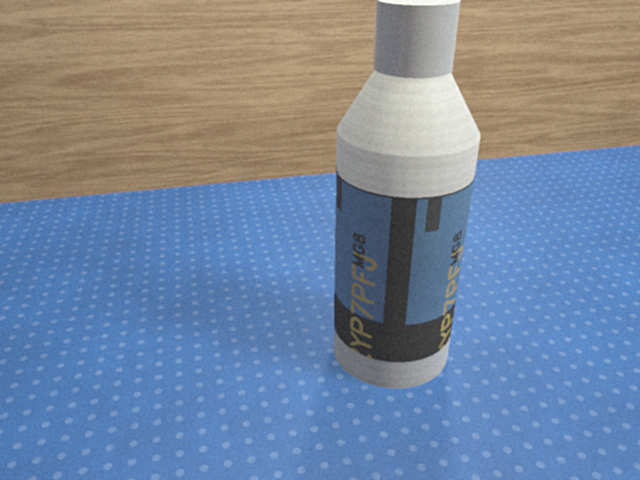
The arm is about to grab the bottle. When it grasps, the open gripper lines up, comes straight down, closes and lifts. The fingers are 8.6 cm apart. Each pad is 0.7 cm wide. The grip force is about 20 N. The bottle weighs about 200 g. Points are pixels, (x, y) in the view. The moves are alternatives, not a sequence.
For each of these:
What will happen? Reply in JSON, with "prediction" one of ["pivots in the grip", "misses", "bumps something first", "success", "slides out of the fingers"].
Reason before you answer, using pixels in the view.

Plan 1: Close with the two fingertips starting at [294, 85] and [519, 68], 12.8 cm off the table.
Way in: clear.
The fingers overlap it by 2.5 cm from their tips.
Width at the pads: 2.7 cm
Once gripped, the pads press on it head-on.
Weight: about 200 g
Center of mass: [399, 228], 0.4 cm horizontally from the middle of where it's gripped
The pads can hold that.
Answer: {"prediction": "success"}

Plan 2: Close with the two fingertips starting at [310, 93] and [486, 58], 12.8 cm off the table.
Way in: clear.
The fingers overlap it by 2.5 cm from their tips.
Width at the pads: 2.7 cm
Once gripped, the pads press on it head-on.
Weight: about 200 g
Center of mass: [399, 228], 0.0 cm horizontally from the middle of where it's gripped
The pads can hold that.
Answer: {"prediction": "success"}

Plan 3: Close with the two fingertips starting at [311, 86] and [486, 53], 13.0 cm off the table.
Way in: clear.
The fingers overlap it by 2.3 cm from their tips.
Width at the pads: 2.7 cm
Once gripped, the pads press on it head-on.
Weight: about 200 g
Center of mass: [399, 228], 0.2 cm horizontally from the middle of where it's gripped
The pads can hold that.
Answer: {"prediction": "success"}

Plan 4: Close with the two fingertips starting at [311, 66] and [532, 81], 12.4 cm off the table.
Way in: clear.
The fingers overlap it by 2.9 cm from their tips.
They meet a corner or a slope.
That's too steep for friction to hold.
Answer: {"prediction": "slides out of the fingers"}

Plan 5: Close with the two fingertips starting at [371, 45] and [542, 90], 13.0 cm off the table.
Way in: clear.
The fingers overlap it by 2.4 cm from their tips.
They meet a corner or a slope.
That's too steep for friction to hold.
Answer: {"prediction": "slides out of the fingers"}

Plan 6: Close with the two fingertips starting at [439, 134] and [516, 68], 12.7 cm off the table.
Way in: clear.
Between the pads: nothing. They close 1.2 cm to the side of it.
Answer: {"prediction": "misses"}
